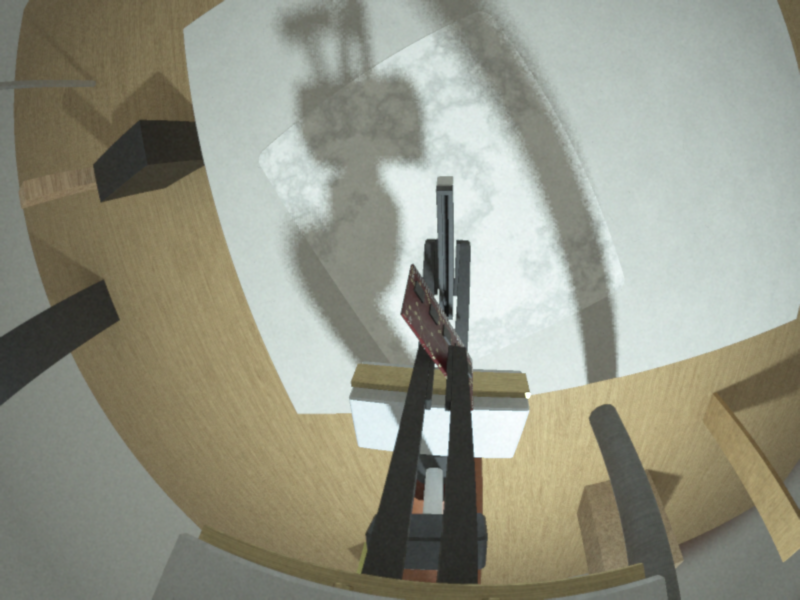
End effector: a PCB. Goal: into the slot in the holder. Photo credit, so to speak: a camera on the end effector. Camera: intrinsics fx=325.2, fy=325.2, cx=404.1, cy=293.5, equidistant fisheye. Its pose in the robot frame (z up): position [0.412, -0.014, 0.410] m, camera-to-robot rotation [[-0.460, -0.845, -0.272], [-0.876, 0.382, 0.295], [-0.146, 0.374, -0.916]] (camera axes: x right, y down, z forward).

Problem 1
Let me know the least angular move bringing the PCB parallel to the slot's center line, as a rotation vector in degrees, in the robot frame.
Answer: [0, 0, 0]
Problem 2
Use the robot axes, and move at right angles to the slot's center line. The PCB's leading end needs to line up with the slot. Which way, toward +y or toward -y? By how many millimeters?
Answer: -y, 9 mm
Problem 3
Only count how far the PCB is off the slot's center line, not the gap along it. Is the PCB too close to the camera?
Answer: No.
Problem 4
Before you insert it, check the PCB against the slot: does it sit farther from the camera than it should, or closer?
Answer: Farther
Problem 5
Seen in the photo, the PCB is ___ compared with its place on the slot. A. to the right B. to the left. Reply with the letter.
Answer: A
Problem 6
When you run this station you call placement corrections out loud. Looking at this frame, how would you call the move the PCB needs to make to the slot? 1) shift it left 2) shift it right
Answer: 1
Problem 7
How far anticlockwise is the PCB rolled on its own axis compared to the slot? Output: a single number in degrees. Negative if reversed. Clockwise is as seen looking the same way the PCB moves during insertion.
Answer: 25.2
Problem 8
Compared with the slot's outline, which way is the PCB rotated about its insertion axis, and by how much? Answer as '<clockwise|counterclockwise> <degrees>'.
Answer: counterclockwise 25.2
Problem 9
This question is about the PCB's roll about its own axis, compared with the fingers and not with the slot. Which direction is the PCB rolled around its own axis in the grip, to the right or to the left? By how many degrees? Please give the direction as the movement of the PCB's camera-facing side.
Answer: left, 27.7 degrees
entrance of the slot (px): [446, 263]
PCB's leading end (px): [445, 317]
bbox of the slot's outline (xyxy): [441, 195, 449, 317]
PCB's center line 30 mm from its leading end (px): [443, 361]
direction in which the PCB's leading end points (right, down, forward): [0.13, -0.61, 0.79]
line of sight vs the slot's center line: 31.9 degrees
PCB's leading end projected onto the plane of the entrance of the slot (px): [446, 298]
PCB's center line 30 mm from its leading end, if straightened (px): [443, 361]
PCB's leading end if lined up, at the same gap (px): [445, 280]
